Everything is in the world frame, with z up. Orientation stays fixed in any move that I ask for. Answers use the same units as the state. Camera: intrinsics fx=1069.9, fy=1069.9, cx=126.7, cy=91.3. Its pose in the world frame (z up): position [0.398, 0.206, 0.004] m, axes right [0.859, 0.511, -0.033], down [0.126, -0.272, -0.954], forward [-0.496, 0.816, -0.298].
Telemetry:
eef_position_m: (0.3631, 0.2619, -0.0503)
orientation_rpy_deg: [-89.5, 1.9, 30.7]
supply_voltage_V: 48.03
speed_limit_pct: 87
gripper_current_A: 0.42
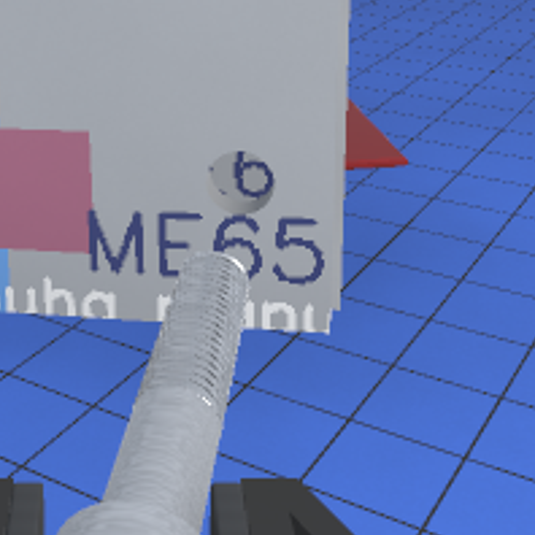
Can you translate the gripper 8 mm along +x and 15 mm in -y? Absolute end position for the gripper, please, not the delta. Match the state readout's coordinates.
(0.3711, 0.2469, -0.0503)

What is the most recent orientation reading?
[-89.5, 1.9, 30.7]

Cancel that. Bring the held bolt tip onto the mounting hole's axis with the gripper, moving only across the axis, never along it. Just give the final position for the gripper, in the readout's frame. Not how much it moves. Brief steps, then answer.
Now at (0.3631, 0.2619, -0.0503)
Move by (-0.0002, -0.0001, -0.0026)
x: 0.3631 - 0.0002 = 0.3629
y: 0.2619 - 0.0001 = 0.2618
z: -0.0503 - 0.0026 = -0.0529
Final answer: (0.3629, 0.2618, -0.0529)
